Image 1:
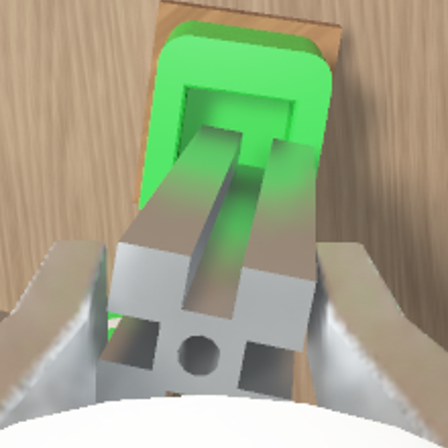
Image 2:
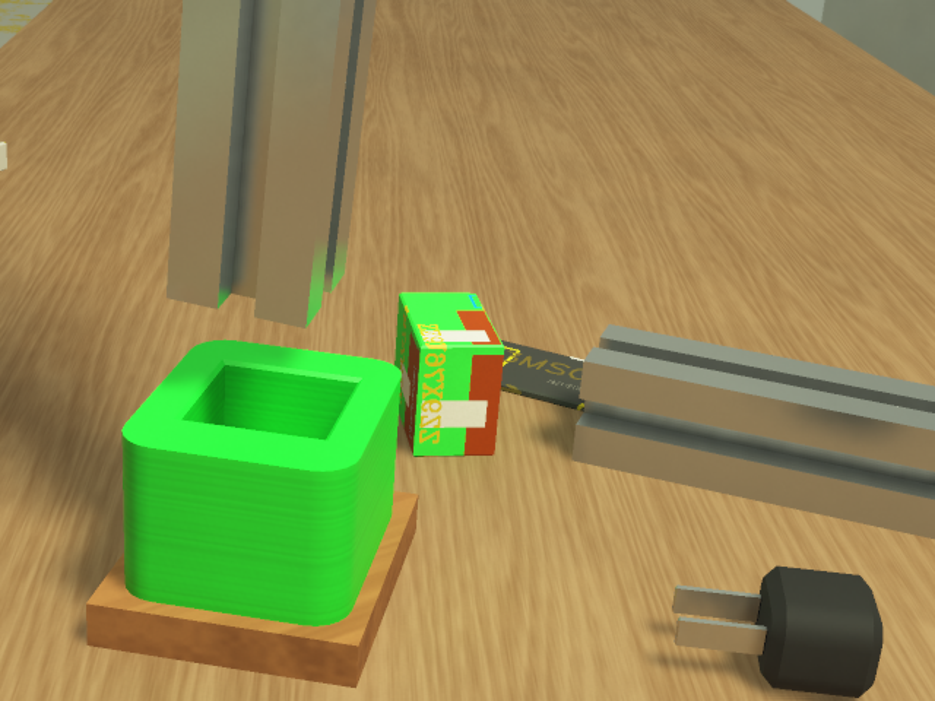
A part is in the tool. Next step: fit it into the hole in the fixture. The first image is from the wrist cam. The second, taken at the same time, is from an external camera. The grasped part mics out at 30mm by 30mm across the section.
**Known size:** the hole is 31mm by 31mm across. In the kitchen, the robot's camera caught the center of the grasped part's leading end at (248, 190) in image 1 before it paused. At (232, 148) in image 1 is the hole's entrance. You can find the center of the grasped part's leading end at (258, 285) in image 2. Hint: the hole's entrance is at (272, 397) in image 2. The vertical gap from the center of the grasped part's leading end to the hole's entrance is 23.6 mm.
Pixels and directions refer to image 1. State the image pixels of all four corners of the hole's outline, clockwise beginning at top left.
(186, 87), (295, 103), (277, 207), (171, 191)
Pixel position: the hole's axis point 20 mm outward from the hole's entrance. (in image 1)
(232, 165)
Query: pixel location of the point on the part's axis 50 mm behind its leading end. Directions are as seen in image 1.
(234, 237)
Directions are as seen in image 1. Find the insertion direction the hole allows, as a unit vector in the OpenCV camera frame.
[0.05, -0.23, 0.97]
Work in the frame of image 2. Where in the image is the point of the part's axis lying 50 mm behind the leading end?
(278, 58)
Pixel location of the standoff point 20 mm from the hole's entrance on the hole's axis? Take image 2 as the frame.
(274, 312)
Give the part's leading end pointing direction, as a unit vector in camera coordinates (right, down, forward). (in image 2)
[-0.14, 0.88, 0.45]
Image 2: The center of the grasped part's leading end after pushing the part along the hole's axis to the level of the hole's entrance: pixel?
(256, 385)
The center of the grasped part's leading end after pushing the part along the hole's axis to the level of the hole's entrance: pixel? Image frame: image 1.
(247, 167)
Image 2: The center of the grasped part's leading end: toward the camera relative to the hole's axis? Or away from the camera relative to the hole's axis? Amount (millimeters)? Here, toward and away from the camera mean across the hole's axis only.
away, 6.2 mm
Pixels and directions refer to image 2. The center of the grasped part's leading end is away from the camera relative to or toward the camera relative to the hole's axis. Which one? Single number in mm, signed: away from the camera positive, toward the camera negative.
6.2
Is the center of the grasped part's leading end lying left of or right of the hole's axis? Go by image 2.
left
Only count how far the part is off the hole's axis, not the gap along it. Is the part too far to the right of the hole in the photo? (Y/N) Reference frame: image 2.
N
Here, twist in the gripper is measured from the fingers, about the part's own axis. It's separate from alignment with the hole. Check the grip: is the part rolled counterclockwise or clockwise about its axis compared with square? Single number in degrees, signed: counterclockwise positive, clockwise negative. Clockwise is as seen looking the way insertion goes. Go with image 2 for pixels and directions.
-10
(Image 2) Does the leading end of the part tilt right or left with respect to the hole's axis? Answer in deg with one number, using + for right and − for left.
-3
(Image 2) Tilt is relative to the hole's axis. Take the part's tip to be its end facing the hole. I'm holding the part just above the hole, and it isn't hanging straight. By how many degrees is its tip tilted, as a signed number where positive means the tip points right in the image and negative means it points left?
-3°
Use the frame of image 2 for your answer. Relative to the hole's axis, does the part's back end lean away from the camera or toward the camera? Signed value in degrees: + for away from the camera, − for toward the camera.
-5
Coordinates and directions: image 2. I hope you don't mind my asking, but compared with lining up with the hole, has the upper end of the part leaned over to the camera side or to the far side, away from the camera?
Camera side
